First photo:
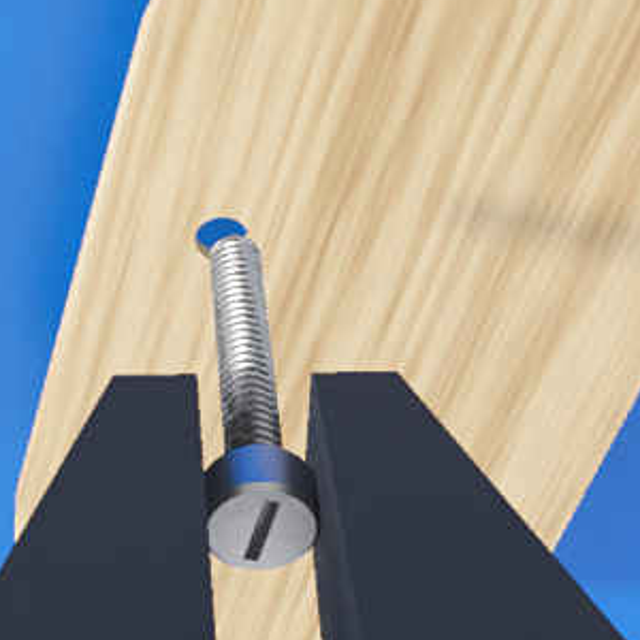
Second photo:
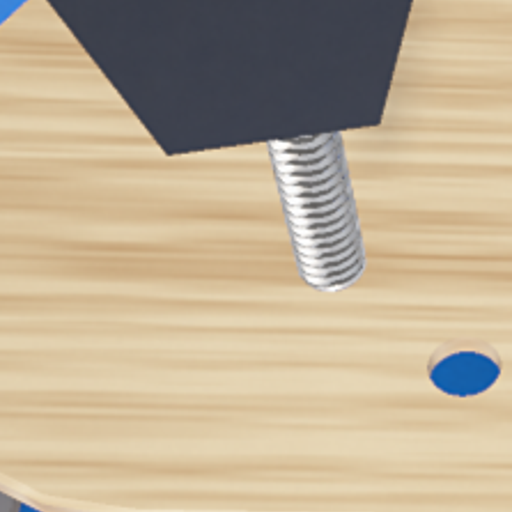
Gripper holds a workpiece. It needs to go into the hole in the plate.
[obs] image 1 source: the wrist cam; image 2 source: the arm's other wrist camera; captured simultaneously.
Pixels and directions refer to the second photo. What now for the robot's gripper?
Swing the workpiece's back end 2° to the right, pivoting on its leading end. Move the workpiece 0.0070 m to the right. Then guide it straight in.
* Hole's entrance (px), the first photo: [221, 239]
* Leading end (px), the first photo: [234, 255]
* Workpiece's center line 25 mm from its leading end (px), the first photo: [256, 477]
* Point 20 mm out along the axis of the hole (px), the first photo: [234, 397]
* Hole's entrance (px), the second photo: [464, 366]
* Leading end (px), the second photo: [332, 266]
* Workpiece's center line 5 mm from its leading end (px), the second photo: [320, 211]
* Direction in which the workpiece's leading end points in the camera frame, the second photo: [-0.02, 0.63, 0.77]
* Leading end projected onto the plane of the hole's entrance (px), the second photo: [351, 381]
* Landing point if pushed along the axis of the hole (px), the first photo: [227, 170]
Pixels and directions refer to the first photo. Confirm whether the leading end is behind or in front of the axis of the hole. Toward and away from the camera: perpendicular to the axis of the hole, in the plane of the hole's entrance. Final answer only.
In front
